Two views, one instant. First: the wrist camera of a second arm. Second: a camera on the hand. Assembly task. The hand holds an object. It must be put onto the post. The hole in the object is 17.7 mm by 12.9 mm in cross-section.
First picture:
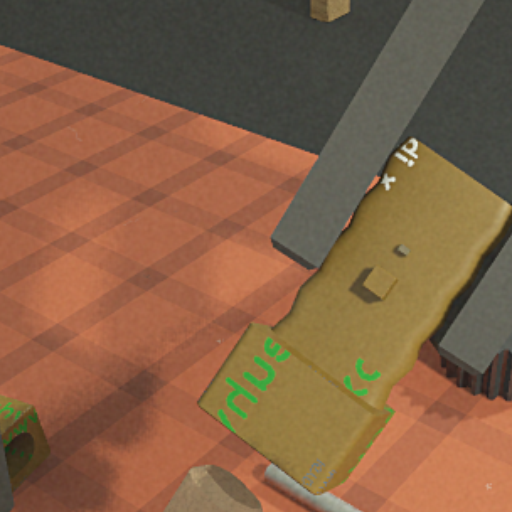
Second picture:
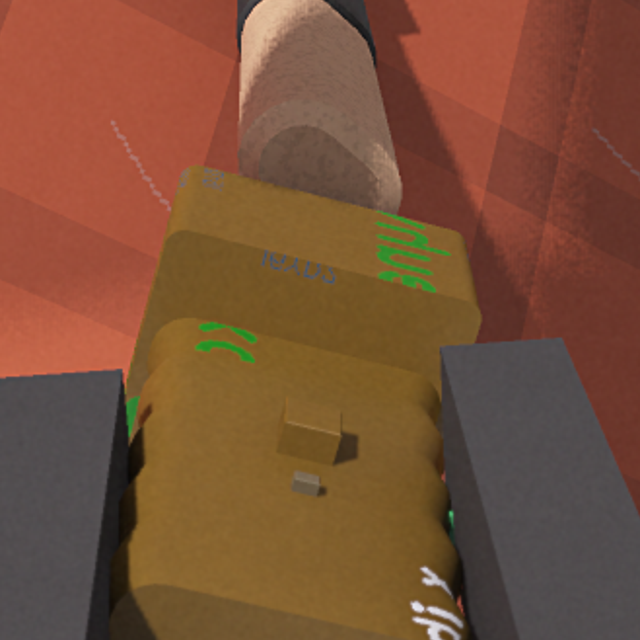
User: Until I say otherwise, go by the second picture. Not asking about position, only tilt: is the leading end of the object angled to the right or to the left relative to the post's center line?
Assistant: Right
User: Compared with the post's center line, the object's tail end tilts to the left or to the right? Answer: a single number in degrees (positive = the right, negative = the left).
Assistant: -2
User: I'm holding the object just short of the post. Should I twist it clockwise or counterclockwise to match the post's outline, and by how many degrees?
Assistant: Clockwise, 27 degrees.
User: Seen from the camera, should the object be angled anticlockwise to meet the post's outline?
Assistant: No
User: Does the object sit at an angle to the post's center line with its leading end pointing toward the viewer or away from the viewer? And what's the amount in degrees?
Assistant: 1° toward
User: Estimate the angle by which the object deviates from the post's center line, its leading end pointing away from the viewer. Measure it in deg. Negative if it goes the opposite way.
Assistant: -1
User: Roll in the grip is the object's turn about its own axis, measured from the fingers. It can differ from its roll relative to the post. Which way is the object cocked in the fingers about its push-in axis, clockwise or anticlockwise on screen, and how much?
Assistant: clockwise, 18°
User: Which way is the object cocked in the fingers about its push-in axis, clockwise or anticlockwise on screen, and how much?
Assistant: clockwise, 18°
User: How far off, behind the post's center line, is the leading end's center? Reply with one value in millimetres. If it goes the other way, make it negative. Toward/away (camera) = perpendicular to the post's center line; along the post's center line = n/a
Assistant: +10
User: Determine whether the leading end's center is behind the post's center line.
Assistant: Yes
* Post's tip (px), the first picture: [233, 486]
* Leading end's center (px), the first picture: [274, 445]
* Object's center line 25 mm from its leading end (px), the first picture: [350, 335]
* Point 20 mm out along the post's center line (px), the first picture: [293, 393]
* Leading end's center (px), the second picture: [296, 307]
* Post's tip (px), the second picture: [320, 183]
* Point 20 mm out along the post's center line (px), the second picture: [328, 254]
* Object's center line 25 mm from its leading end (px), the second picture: [293, 425]
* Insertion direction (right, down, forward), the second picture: [-0.07, -0.30, 0.95]
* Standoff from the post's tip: 8 mm
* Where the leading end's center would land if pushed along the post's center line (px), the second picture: [295, 278]
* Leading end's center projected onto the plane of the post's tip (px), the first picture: [252, 478]
